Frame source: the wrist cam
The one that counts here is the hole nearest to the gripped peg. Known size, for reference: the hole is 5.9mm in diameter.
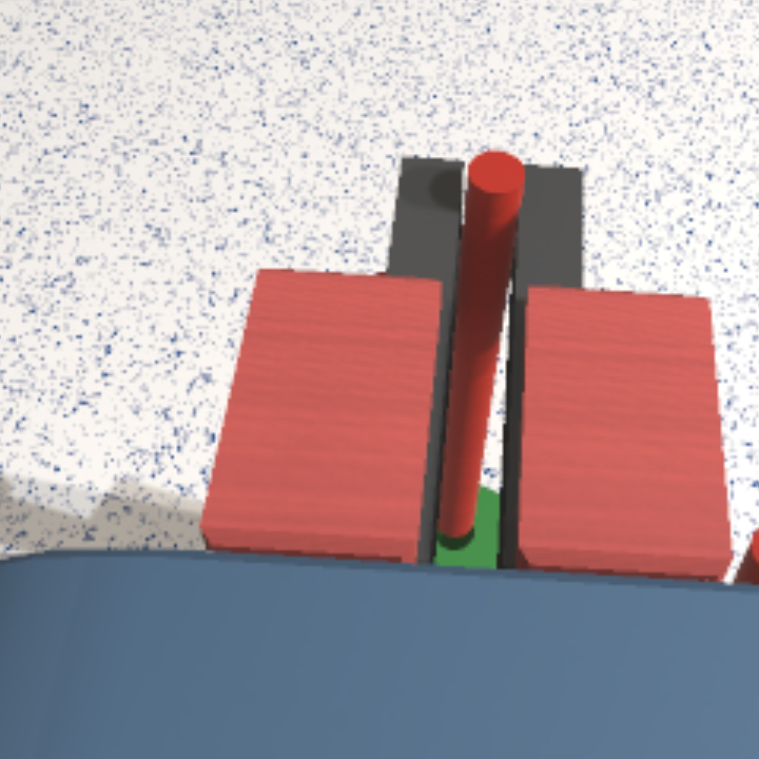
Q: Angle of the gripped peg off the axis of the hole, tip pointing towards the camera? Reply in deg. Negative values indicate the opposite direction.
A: 0
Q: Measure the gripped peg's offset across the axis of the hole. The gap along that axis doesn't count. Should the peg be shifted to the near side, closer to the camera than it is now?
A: No
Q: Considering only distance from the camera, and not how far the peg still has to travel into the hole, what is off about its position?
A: It is too close to the camera
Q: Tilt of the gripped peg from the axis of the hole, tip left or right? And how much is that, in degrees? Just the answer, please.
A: 2° left
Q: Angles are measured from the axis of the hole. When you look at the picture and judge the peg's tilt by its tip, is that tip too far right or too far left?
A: The tip is too far left.
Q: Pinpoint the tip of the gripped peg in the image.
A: (454,518)
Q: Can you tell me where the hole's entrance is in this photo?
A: (454,531)
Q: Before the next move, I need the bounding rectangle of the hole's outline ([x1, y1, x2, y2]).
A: [434, 512, 474, 550]
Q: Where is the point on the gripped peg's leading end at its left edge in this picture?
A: (434,517)
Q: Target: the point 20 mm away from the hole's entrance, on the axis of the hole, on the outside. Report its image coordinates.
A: (457,464)
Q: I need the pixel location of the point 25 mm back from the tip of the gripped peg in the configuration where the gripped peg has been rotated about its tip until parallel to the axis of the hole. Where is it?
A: (458,428)
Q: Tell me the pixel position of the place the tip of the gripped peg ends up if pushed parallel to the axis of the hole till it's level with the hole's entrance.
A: (453,539)
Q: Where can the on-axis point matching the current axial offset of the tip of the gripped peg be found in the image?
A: (455,510)
